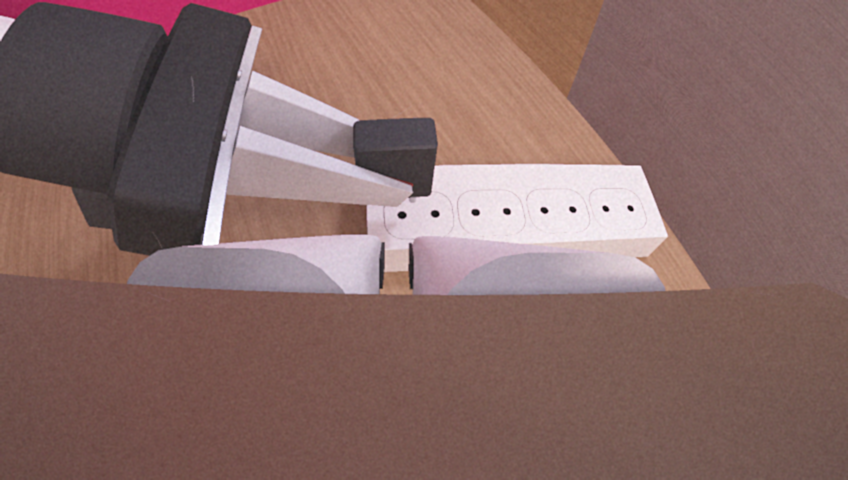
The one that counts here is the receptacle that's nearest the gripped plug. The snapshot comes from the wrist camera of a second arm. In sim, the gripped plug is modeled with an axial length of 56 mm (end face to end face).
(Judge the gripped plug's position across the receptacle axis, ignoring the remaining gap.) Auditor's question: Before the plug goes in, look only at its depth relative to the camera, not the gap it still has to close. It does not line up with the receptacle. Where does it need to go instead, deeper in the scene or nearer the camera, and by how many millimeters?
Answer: Deeper in the scene, 2 mm

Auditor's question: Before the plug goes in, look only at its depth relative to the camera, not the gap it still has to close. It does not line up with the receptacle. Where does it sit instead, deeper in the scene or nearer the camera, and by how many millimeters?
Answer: Nearer the camera, 2 mm

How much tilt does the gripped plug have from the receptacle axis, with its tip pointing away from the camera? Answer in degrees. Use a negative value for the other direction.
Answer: 2.2

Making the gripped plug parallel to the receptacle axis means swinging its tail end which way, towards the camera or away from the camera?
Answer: Away

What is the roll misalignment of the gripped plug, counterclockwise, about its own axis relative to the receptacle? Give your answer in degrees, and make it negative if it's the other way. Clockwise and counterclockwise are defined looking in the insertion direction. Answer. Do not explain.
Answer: 0.8

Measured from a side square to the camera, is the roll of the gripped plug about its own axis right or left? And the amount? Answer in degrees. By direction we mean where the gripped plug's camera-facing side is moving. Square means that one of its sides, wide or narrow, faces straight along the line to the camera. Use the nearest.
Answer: Right, 3.2°

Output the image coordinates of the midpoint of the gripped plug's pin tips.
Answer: (394, 201)

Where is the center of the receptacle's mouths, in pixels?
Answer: (418, 214)

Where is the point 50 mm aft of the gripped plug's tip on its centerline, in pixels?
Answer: (394, 141)

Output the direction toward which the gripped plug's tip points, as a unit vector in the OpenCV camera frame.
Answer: [-0.05, 0.45, 0.89]

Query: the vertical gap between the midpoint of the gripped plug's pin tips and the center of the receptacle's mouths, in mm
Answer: 15 mm

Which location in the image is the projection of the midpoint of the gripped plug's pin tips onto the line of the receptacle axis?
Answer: (420, 199)

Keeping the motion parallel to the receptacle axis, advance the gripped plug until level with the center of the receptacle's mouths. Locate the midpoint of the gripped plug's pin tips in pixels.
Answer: (394, 216)
